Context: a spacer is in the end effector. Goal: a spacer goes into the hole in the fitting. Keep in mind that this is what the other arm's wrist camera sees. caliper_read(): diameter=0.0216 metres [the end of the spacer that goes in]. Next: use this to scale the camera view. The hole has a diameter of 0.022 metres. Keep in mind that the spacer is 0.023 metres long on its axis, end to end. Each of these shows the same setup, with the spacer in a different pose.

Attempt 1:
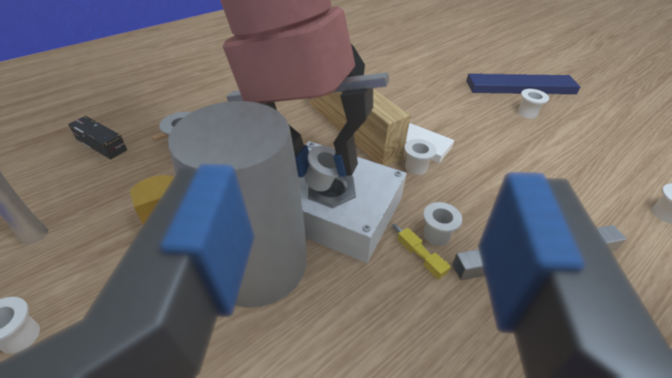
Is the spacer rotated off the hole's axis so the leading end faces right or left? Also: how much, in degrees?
18° left

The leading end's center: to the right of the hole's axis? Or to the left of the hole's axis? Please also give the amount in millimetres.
10 mm left

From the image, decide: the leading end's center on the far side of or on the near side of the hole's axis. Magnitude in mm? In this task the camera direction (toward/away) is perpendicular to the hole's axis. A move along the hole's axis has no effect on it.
1 mm to the far side

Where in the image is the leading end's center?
[317, 180]

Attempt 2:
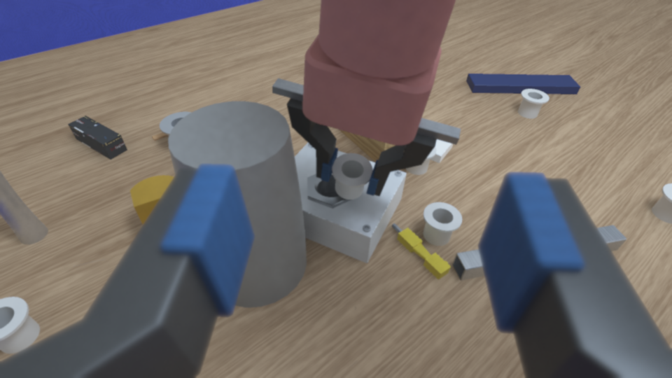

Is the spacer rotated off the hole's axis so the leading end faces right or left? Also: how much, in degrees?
3° left

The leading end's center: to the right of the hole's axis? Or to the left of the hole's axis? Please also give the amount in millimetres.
14 mm right

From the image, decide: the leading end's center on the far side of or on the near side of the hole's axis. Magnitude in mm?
7 mm to the near side

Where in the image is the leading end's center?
[349, 187]

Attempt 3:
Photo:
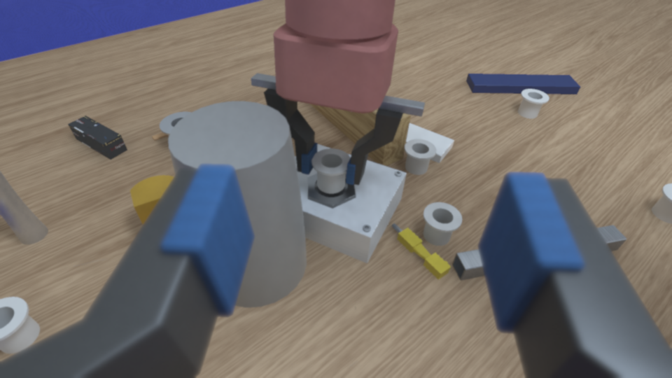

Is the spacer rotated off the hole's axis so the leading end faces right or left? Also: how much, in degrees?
0°

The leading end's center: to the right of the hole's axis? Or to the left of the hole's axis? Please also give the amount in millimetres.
0 mm

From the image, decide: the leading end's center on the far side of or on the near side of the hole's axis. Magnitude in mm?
0 mm

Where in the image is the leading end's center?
[331, 183]

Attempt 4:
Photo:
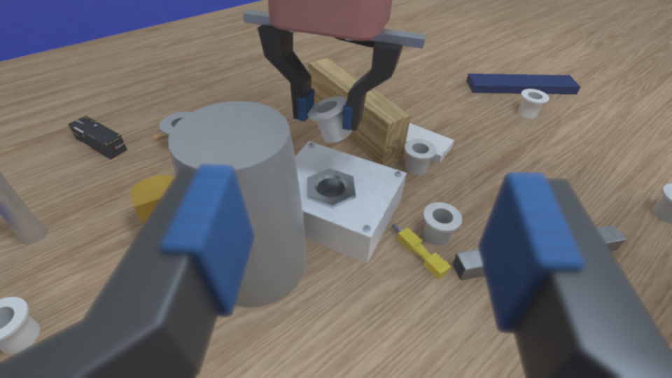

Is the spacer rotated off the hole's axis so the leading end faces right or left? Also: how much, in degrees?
21° right

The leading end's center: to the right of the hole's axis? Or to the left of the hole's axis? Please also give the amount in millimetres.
4 mm right

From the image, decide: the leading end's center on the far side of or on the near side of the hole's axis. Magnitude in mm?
15 mm to the far side

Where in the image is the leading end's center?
[337, 134]

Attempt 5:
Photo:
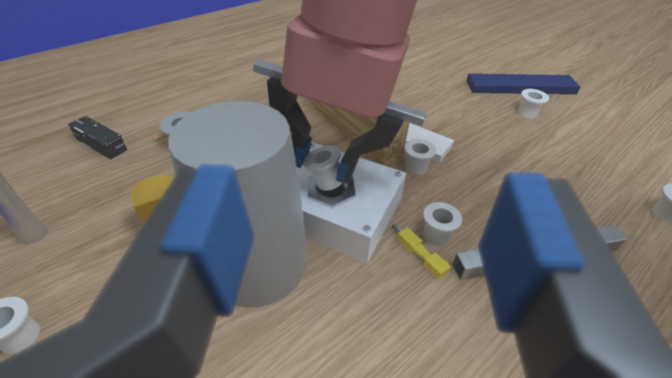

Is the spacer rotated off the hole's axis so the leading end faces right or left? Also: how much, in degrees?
19° right

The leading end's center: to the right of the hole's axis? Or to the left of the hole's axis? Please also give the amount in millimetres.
0 mm

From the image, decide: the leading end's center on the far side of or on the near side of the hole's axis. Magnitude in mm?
0 mm

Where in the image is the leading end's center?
[331, 181]

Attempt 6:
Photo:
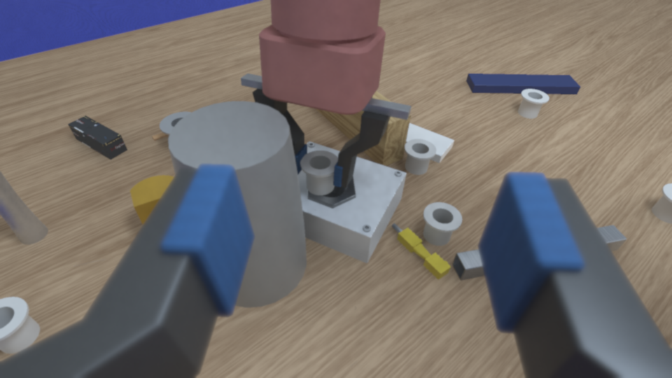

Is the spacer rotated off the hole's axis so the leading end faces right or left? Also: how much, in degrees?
0°

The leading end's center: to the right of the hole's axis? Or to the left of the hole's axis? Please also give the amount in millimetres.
8 mm left

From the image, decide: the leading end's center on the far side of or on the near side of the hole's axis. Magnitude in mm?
1 mm to the near side

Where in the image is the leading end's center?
[320, 185]

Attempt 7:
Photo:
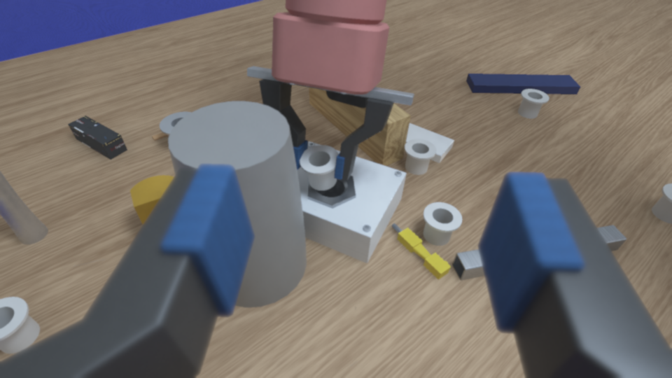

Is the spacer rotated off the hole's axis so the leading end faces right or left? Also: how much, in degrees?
6° right

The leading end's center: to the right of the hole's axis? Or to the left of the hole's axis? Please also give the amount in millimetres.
6 mm left

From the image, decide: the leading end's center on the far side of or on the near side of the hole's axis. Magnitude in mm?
2 mm to the far side

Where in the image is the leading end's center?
[322, 179]

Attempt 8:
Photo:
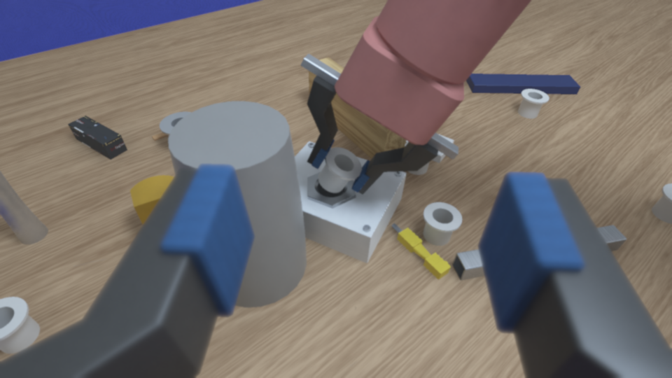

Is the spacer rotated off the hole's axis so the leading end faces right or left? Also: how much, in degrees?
24° left

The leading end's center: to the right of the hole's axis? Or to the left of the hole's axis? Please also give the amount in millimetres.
0 mm

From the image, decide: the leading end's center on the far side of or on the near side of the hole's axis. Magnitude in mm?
0 mm

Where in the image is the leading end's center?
[331, 181]
